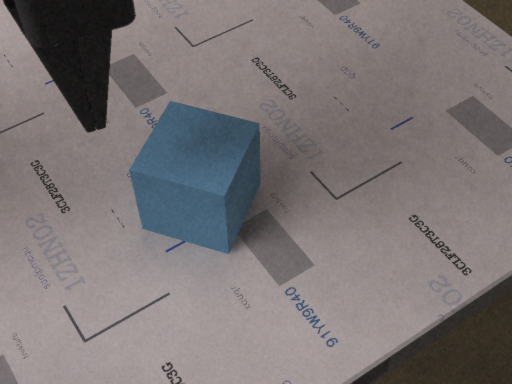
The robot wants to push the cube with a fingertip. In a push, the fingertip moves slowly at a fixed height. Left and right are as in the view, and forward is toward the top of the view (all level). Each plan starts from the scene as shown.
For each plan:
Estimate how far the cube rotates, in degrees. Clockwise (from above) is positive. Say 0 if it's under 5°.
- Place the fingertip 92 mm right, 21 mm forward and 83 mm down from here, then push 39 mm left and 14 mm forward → 0
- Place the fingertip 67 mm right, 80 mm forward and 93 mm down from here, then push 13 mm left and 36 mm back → 14
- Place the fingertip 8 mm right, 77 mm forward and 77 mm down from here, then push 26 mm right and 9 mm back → 18
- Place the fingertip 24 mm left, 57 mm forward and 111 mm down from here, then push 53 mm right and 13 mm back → 0
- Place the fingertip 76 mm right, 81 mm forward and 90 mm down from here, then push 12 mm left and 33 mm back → 22
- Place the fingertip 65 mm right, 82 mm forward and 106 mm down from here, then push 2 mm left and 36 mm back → 25
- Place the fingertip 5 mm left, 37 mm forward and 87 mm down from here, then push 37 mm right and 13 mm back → -32
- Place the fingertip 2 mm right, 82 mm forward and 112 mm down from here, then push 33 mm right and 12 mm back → 26
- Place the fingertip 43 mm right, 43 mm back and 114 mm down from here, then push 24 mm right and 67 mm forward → -41
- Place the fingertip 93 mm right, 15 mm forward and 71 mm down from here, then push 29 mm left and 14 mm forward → 0
